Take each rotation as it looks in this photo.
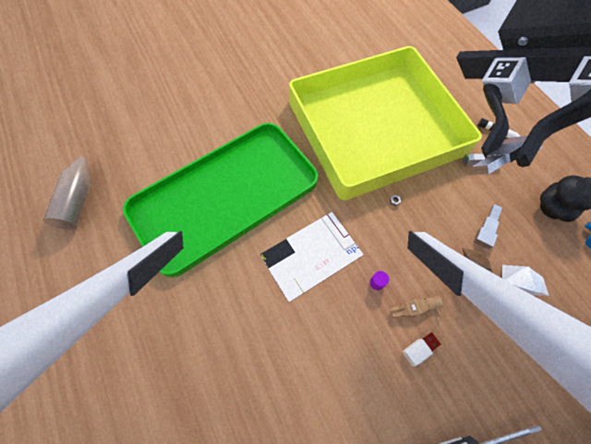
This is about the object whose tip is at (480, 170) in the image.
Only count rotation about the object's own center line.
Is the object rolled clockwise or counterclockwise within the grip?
Counterclockwise
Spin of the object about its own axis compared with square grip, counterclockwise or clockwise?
Counterclockwise
